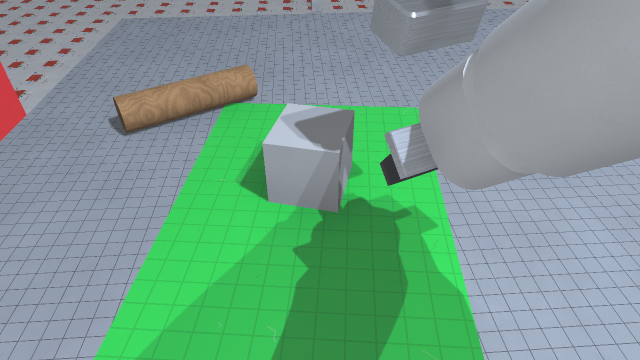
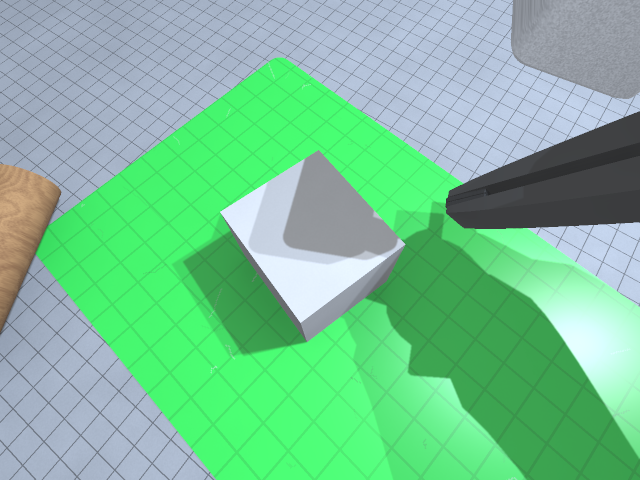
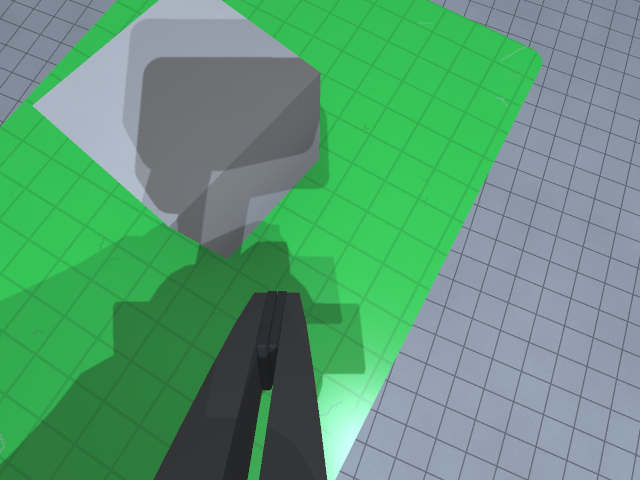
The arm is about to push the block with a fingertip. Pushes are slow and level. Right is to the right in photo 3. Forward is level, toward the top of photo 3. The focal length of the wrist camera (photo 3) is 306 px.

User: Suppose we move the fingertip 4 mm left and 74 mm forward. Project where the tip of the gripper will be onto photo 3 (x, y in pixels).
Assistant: [273, 78]

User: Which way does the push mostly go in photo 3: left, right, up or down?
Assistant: up

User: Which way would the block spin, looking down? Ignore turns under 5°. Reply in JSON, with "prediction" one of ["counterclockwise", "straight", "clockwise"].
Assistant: {"prediction": "counterclockwise"}

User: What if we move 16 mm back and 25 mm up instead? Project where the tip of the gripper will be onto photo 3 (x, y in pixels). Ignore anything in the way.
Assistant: [260, 404]

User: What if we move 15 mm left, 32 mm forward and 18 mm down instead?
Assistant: [244, 218]

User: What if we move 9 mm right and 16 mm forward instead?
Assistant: [312, 255]
